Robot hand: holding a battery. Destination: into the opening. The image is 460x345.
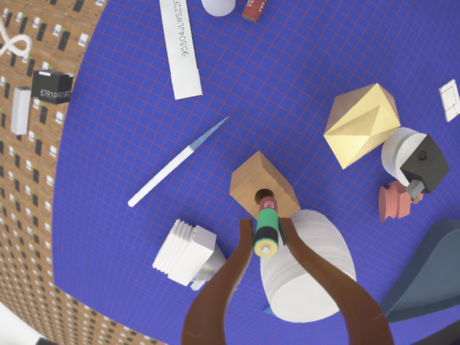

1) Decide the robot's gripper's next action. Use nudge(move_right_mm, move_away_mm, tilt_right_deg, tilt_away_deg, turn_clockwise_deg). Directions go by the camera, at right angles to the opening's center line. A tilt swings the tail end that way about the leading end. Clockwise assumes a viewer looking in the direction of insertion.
nudge(-1.7, -1.4, 6, 5, 0)

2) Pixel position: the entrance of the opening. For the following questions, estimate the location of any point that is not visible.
(264, 198)

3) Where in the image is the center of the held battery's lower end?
(268, 204)

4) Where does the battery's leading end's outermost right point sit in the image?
(277, 203)

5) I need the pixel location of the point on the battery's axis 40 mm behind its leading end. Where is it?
(266, 243)

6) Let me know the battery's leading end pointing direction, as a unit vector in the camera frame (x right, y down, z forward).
[0.17, -0.31, 0.94]

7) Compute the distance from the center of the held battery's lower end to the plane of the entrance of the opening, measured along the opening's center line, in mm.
6 mm

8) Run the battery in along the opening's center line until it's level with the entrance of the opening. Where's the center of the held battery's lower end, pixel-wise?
(267, 199)

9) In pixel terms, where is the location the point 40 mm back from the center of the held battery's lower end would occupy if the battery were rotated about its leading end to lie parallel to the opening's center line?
(276, 248)
